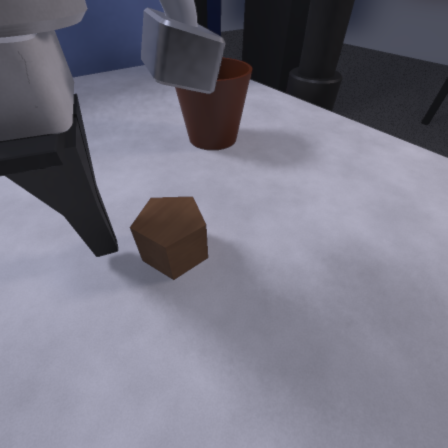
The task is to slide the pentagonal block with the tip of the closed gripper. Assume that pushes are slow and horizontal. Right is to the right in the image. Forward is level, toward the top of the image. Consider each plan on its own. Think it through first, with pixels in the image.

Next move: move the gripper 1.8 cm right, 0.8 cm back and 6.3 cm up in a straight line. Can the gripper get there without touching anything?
Path of the gripper's tip: [107, 249] to [97, 186]
Height above the table: 0.8 cm to 7.0 cm
Nothing is in the way.
Answer: Yes.

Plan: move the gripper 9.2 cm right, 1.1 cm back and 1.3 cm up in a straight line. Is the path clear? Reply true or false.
Path of the gripper's tip: [107, 249] to [237, 251]
Height above the table: 0.8 cm to 2.1 cm
After 1.5 cm, a finger hits the pentagonal block at [129, 227].
Answer: false

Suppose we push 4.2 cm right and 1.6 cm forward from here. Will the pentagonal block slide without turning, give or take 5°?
Center of mass: [173, 235]
Path: [107, 249] to [169, 232]
Looking along the push, its line passes 1.3 cm left of the center of mass.
Pushing on the left turns it clockwise.
Answer: No.
